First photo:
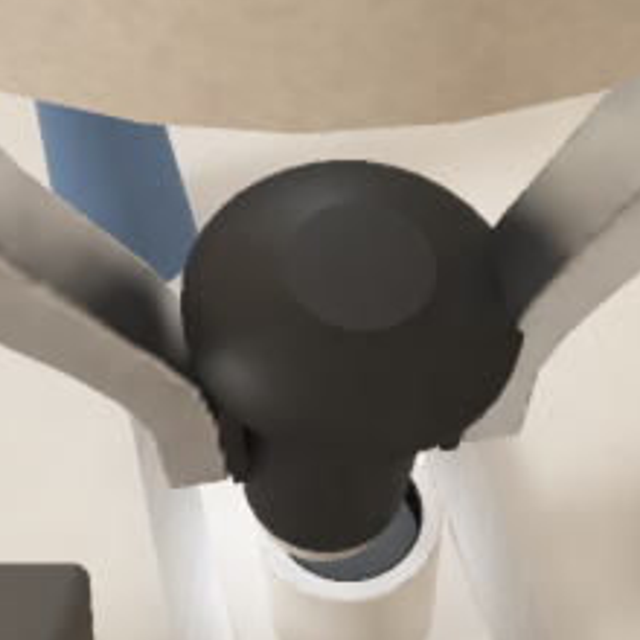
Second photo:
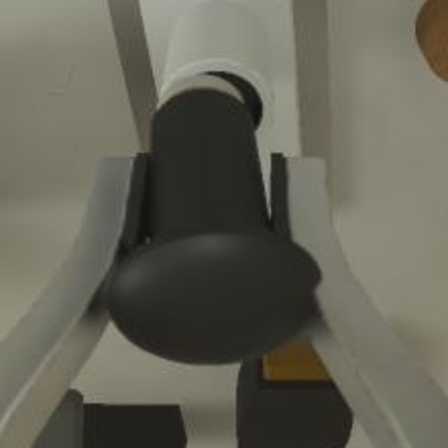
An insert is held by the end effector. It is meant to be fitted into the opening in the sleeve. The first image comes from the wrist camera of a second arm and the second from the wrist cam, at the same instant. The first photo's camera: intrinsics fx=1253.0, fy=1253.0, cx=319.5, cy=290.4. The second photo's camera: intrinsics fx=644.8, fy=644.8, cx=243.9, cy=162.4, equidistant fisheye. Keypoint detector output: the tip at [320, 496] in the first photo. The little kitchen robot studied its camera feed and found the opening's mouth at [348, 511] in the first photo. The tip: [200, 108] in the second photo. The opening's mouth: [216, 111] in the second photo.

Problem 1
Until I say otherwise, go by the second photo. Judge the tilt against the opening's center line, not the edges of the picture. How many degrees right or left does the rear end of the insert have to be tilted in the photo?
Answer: 5° left.
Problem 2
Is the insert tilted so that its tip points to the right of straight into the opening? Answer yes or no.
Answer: no
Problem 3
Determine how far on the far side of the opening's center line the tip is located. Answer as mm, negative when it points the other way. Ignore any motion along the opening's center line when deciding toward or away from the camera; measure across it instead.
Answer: -2
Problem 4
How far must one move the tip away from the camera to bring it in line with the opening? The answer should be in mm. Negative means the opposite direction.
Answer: 2
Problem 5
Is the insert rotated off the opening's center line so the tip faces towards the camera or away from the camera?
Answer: Towards
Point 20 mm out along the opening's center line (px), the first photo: [345, 437]
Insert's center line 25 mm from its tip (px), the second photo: [206, 191]
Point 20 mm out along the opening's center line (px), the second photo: [214, 168]
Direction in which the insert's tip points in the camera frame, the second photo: [-0.10, -0.68, 0.73]
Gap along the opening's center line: 2 mm
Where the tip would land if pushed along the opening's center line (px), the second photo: [200, 103]
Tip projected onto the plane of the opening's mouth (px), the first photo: [320, 503]
